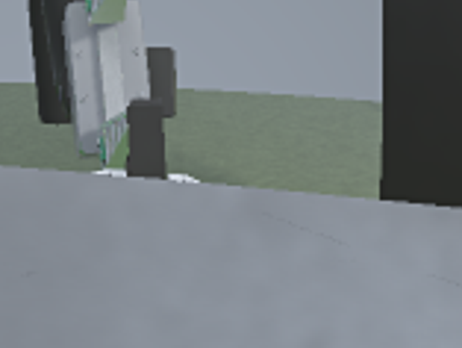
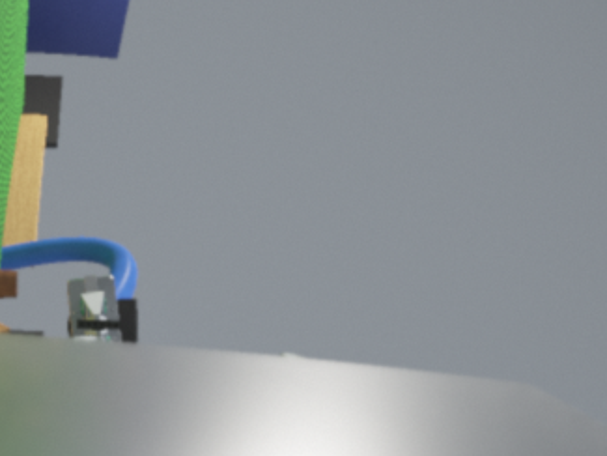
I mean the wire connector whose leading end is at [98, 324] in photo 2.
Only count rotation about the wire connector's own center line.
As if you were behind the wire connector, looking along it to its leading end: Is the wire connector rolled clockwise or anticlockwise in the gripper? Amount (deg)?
Anticlockwise, 8°

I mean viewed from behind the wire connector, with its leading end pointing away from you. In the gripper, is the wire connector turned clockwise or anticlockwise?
Anticlockwise

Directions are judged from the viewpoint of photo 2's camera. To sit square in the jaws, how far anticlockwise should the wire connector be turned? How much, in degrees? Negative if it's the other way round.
8

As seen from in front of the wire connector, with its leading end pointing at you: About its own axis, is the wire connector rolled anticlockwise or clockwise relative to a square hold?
Clockwise

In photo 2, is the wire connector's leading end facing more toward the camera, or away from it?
Toward
